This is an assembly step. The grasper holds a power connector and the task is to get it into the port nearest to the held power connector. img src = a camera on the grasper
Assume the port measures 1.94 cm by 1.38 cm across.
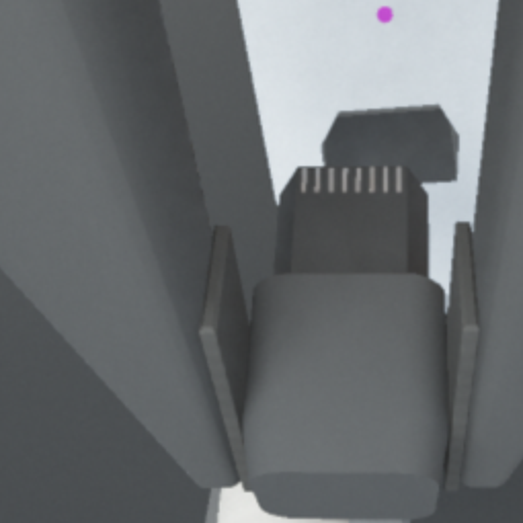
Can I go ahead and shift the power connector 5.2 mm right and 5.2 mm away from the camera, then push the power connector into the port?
Not yet. Swing the power connector's tail end 3 deg right and 9 deg towards the camera, pivoting on its tip. Then make that move, and guide it straight in.
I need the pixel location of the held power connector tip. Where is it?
(354,199)
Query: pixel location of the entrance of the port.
(390,148)
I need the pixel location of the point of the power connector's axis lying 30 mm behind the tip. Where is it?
(347,415)
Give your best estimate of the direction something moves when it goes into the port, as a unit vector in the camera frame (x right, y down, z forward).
[-0.03, -0.86, 0.51]
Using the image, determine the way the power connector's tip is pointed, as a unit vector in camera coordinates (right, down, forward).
[0.02, -0.93, 0.37]
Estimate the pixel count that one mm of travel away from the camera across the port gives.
5.7
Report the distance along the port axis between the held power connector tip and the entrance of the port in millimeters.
15.0 mm
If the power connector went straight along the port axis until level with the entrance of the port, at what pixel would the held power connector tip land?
(350,120)
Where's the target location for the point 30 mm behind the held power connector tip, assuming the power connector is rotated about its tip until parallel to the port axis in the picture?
(361,396)
